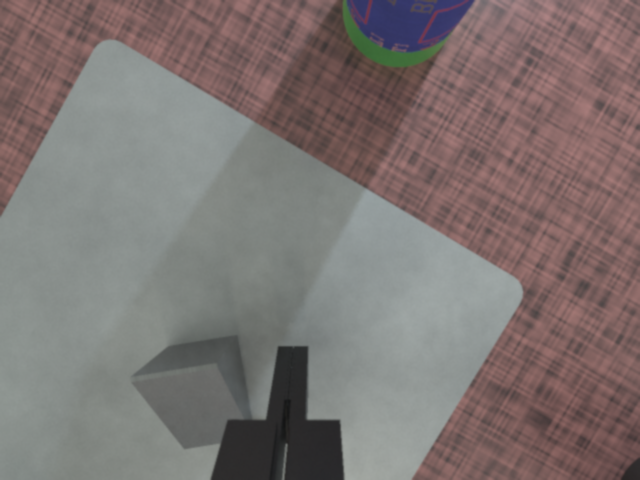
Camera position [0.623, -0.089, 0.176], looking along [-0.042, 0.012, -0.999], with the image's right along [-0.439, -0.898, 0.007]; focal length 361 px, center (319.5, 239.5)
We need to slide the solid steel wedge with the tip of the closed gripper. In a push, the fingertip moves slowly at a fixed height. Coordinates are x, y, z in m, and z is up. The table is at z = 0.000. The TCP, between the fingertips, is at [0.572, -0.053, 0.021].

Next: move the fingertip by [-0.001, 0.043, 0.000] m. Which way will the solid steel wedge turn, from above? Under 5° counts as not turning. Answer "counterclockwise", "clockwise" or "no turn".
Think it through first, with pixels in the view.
The push goes from [293, 366] to [206, 409].
In the view, it goes mostly left.
The center of mass is at [201, 387]. Projected to the push's height, it's at [195, 396].
The push's line passes below the center of mass.
Pushing left, below the center of mass, turns it clockwise.
Answer: clockwise

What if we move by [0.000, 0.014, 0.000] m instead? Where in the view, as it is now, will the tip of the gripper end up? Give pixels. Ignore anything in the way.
[263, 380]
